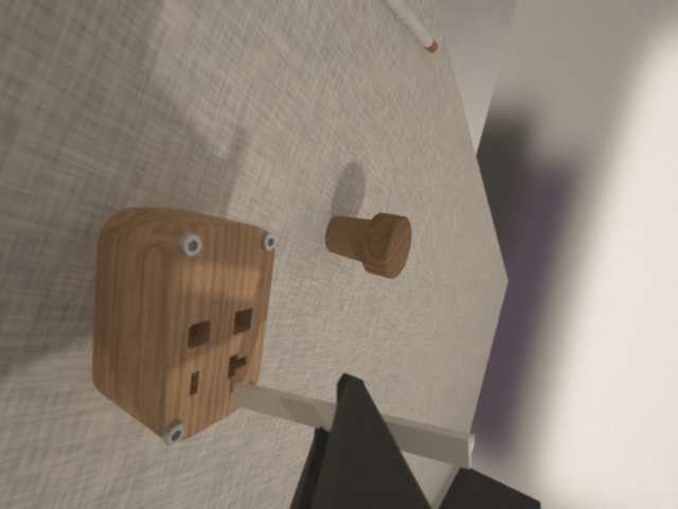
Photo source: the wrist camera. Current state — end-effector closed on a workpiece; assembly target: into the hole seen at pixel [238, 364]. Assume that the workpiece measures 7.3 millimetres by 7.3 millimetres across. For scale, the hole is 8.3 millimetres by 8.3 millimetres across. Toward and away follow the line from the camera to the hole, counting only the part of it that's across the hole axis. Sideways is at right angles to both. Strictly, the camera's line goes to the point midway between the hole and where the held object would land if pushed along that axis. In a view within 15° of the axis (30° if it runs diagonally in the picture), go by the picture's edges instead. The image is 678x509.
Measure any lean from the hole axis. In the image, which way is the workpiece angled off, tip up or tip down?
Tip down
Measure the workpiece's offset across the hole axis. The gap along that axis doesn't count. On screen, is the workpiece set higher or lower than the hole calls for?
lower
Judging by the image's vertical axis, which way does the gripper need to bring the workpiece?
Up
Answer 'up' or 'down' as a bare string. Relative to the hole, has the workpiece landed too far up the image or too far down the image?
down
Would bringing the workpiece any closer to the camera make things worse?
No
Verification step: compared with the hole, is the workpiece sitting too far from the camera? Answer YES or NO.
YES
